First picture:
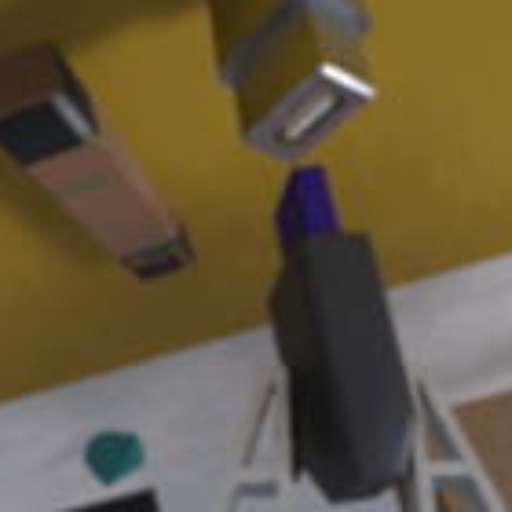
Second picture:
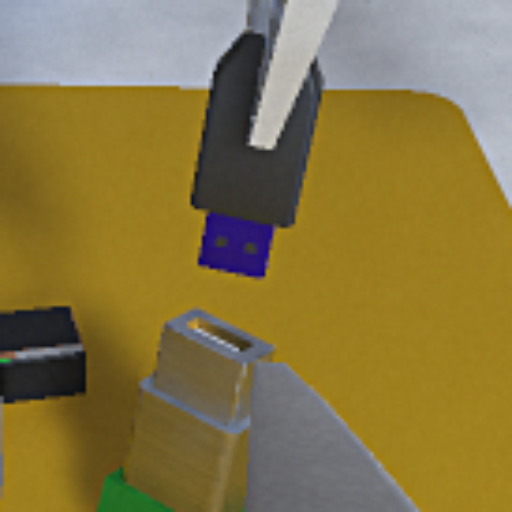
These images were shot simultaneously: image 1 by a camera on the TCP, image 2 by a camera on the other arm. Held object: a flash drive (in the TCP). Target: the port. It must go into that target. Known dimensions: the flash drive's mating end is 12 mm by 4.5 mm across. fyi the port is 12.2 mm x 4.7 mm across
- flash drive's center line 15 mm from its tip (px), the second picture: [246, 192]
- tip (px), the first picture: [297, 191]
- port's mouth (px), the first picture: [306, 120]

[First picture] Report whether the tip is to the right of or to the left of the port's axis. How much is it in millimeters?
3.2 mm left
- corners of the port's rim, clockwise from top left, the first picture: [267, 139], [323, 88], [348, 101], [291, 150]
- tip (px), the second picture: [231, 267]
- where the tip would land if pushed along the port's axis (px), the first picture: [284, 122]

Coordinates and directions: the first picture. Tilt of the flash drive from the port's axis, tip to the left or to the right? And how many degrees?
2 degrees left

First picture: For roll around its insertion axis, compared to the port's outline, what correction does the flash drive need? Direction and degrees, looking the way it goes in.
Clockwise 27°

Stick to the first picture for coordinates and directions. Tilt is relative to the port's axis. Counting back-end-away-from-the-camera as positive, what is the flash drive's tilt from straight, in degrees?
2 degrees

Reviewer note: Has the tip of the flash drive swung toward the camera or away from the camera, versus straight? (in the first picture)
The tip has swung 2° toward the camera.
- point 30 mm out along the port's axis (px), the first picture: [343, 304]
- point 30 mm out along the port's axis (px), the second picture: [253, 181]

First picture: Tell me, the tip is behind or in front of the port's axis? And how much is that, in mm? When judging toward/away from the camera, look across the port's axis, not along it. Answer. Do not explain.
0.7 mm in front

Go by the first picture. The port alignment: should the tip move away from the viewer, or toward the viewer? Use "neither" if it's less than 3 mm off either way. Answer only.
neither
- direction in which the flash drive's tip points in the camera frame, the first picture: [-0.19, -0.92, 0.35]

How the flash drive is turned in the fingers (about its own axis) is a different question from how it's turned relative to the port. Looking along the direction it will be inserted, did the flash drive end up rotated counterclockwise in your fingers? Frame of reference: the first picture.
No
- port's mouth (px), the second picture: [219, 334]
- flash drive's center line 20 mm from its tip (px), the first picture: [327, 321]
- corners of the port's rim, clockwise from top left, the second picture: [184, 324], [199, 317], [255, 344], [240, 352]
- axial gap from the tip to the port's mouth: 11.9 mm
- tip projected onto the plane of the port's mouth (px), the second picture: [219, 325]
